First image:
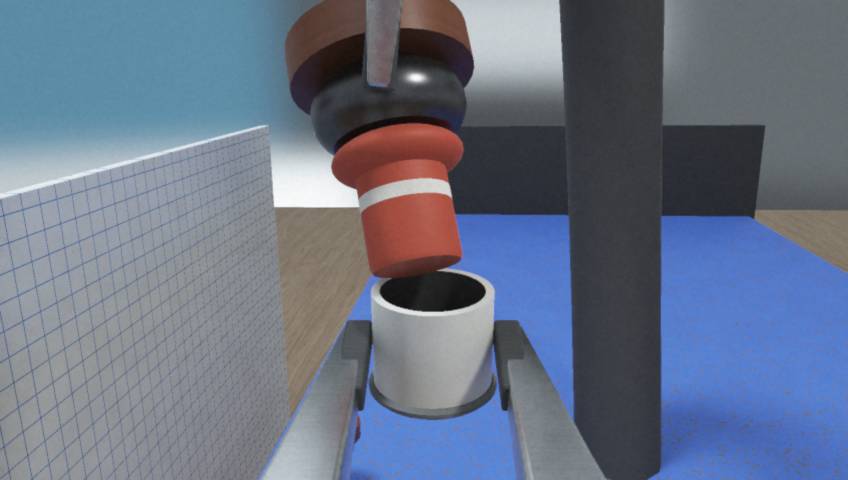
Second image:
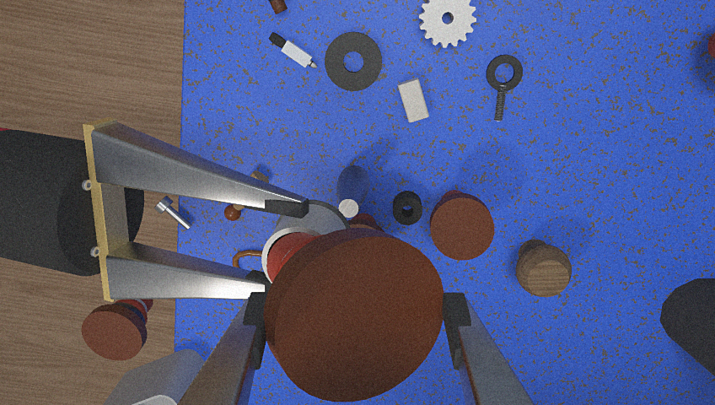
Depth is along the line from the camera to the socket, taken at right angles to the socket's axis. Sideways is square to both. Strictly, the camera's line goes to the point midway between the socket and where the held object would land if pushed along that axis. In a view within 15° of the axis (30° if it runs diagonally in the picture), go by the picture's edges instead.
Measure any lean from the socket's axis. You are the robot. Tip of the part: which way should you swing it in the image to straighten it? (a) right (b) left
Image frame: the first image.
b
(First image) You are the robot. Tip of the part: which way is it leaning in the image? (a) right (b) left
a
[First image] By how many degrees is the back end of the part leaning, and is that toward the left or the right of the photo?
10°, toward the left.
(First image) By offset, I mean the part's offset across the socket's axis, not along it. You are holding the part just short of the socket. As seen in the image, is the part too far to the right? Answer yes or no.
No
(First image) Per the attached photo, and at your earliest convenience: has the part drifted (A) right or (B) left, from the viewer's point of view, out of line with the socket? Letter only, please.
B
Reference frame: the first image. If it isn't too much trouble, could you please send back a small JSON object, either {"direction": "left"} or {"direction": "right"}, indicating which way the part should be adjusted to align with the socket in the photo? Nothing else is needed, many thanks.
{"direction": "right"}
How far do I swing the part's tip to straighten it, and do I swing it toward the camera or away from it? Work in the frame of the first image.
32°, away from the camera
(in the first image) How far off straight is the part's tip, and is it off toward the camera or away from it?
32°, toward the camera
